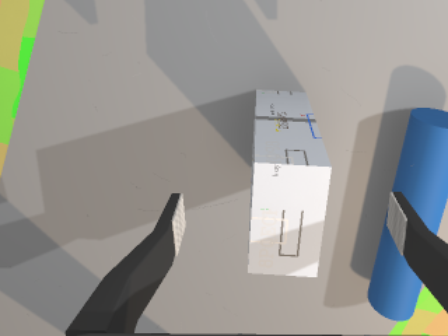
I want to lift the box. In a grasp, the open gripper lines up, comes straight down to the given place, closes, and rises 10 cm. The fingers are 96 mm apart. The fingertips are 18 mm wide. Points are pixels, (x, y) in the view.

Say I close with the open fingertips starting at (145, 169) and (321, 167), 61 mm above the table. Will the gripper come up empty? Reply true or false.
false
